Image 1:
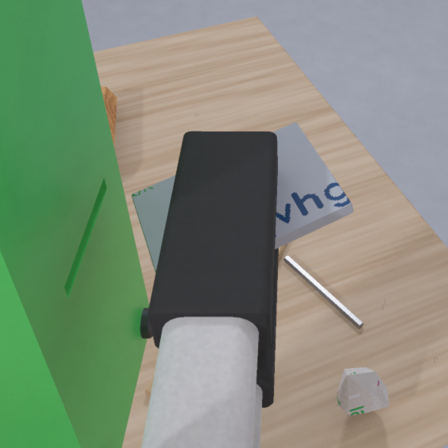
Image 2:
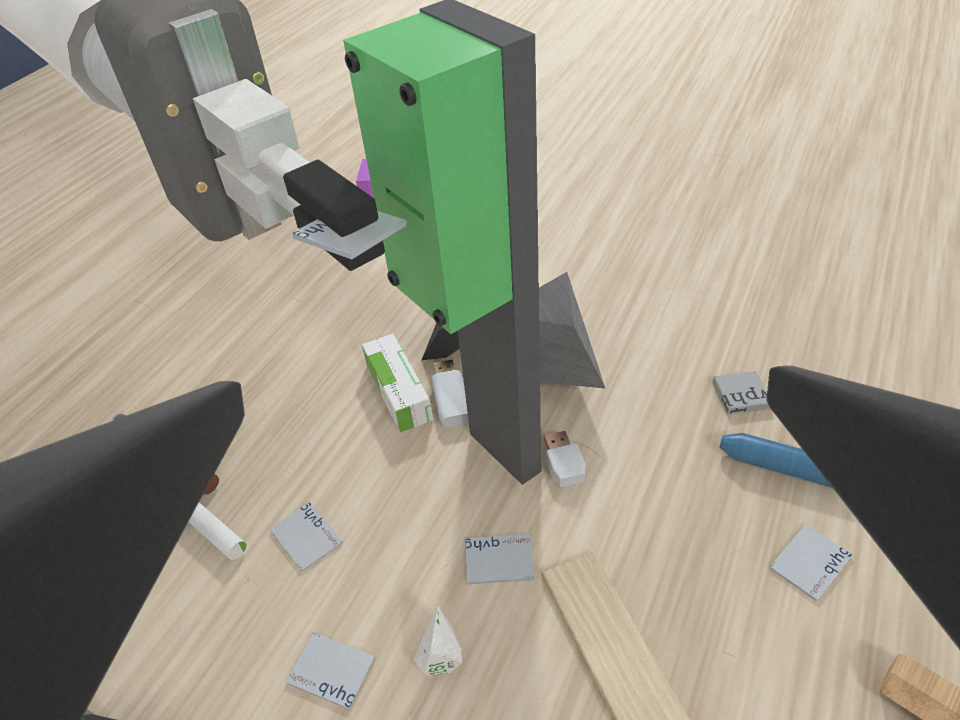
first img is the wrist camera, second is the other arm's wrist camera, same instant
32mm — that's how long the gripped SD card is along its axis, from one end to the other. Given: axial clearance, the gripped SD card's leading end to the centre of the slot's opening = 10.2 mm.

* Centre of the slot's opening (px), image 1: x=87, y=233
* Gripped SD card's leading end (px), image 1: x=147, y=243
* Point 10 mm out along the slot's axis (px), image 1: x=147, y=235
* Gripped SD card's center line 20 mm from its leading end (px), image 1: x=258, y=193
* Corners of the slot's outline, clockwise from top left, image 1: x=104, y=177, x=106, y=188, x=68, y=298, x=64, y=287
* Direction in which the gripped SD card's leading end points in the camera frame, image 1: [-0.90, 0.41, -0.14]
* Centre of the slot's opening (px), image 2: x=404, y=203
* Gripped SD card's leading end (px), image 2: x=378, y=213
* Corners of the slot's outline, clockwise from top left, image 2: x=385, y=186, x=423, y=214, x=424, y=221, x=386, y=193
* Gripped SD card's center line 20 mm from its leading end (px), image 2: x=343, y=233
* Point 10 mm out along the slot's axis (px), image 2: x=381, y=214
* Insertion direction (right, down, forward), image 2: [0.79, -0.47, 0.39]
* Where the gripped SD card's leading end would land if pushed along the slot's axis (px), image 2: x=401, y=202
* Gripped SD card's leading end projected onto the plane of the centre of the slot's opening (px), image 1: x=85, y=242
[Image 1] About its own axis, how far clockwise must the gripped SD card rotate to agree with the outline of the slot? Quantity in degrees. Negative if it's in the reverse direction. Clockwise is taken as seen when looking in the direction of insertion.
0
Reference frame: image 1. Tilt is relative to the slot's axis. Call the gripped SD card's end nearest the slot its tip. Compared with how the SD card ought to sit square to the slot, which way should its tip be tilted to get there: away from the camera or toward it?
Away from the camera
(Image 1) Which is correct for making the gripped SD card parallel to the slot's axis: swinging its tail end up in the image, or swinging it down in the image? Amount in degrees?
26° down
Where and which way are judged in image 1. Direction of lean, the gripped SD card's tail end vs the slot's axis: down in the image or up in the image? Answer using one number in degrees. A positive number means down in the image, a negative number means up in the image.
-26
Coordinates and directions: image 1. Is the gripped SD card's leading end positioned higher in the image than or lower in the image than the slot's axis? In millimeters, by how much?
1.4 mm lower
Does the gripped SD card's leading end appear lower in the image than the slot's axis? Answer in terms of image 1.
Yes
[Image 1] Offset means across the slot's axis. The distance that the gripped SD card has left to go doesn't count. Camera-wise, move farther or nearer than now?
Farther
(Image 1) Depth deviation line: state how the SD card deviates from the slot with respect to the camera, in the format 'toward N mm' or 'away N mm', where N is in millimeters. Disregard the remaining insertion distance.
toward 1.0 mm
